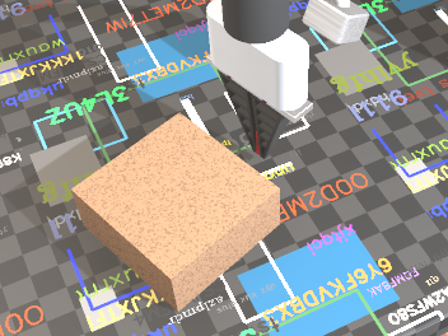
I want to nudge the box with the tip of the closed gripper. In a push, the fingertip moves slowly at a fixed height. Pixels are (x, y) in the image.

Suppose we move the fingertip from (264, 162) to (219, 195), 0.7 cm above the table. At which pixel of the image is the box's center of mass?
(178, 207)

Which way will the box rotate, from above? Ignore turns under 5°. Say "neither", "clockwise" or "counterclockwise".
neither
